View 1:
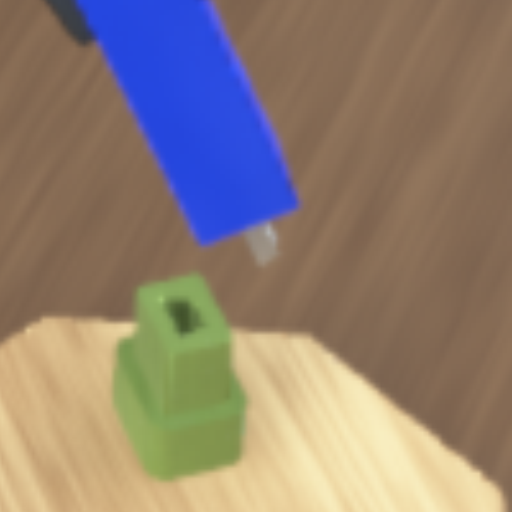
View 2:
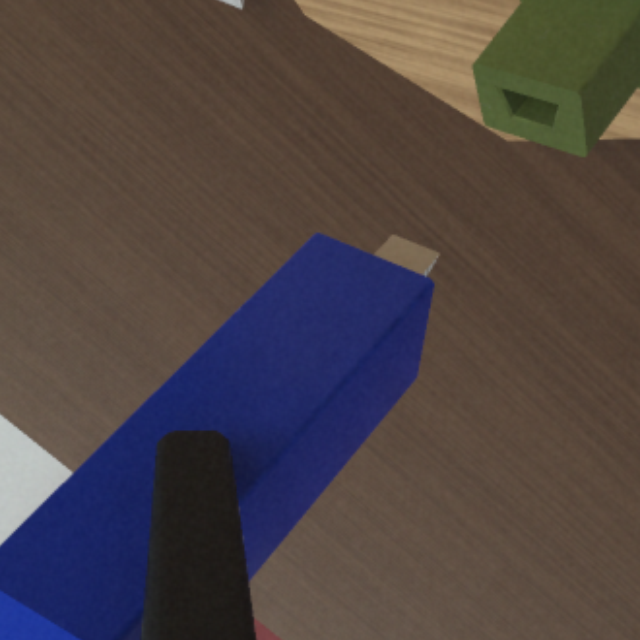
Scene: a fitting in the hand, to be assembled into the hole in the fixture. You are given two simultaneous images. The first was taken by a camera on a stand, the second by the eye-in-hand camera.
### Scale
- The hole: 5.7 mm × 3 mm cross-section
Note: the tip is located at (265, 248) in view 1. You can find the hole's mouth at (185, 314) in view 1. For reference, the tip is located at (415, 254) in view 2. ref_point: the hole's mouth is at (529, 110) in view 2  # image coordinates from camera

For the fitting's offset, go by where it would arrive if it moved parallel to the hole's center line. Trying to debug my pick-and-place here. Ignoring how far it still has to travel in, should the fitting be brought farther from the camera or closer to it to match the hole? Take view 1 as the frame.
Farther
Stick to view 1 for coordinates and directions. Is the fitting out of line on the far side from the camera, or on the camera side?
On the camera side, 1 mm.
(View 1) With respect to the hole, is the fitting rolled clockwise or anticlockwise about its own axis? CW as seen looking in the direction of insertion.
Clockwise
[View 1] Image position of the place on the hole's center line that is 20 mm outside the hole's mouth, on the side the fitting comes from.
(194, 186)
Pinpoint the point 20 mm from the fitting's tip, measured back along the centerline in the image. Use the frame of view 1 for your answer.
(203, 121)
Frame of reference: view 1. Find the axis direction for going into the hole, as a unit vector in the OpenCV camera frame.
[0.03, 0.80, 0.60]
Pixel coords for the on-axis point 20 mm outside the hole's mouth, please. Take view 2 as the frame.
(395, 286)
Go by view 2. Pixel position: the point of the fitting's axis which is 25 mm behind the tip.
(266, 417)
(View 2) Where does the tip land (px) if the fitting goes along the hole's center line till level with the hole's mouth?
(494, 150)
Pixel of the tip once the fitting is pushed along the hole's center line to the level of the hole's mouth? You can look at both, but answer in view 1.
(258, 330)
